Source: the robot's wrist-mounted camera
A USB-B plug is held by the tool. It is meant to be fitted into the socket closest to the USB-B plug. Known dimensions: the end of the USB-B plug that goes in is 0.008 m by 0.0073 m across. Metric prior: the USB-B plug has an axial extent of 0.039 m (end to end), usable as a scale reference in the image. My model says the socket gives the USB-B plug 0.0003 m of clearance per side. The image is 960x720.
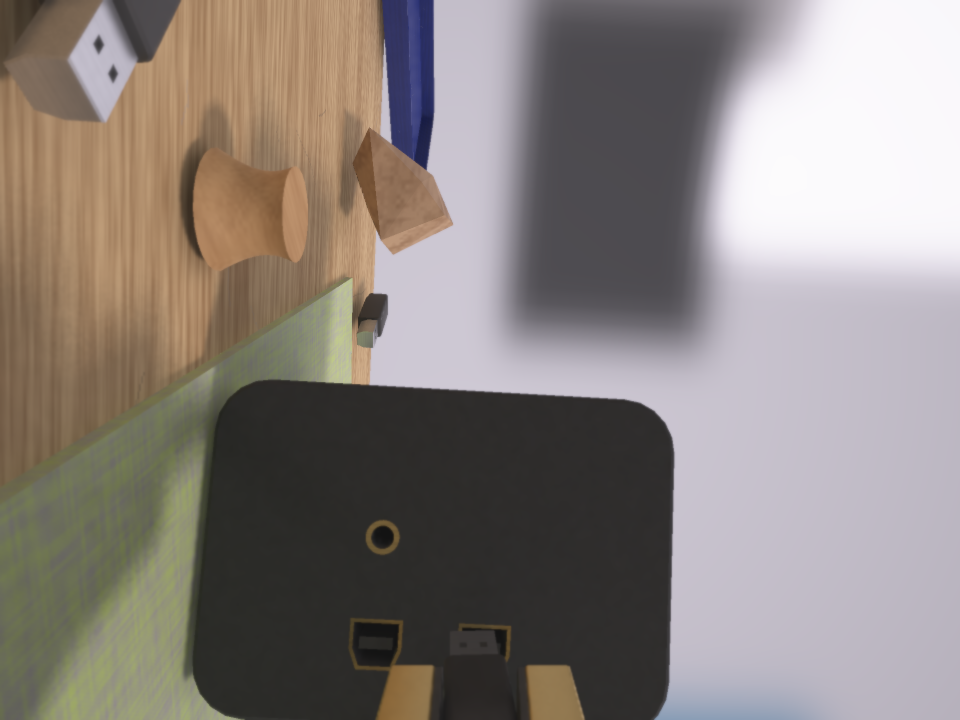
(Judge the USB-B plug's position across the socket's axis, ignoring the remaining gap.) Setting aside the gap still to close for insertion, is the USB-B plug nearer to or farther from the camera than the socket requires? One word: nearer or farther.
nearer
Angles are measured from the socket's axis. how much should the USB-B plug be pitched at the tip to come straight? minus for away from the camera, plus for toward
-7.4°
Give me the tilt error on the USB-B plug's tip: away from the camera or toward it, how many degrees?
Toward the camera, 7.4°
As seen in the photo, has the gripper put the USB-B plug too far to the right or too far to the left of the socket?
It has put it too far to the left.
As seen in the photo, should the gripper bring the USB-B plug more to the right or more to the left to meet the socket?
It should bring it more to the right.
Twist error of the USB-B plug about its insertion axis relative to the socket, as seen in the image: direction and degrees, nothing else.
counterclockwise 3.3°
